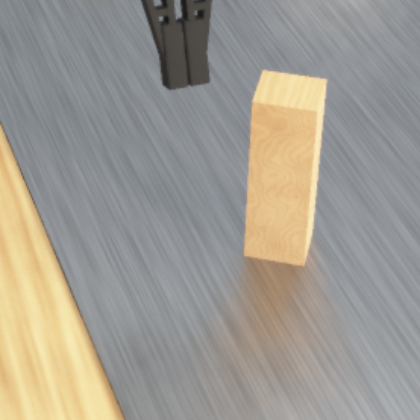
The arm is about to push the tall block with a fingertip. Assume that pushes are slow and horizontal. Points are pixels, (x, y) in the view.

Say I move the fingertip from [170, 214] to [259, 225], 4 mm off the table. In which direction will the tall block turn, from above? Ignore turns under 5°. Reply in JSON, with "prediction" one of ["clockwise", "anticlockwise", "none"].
{"prediction": "clockwise"}
